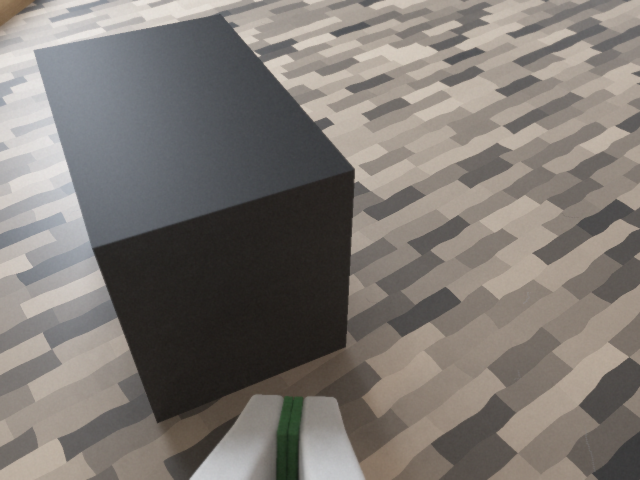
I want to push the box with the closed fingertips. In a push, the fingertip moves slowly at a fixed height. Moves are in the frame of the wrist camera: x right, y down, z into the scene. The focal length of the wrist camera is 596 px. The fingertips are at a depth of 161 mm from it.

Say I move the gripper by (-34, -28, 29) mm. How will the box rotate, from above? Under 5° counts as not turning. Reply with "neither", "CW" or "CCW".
CW
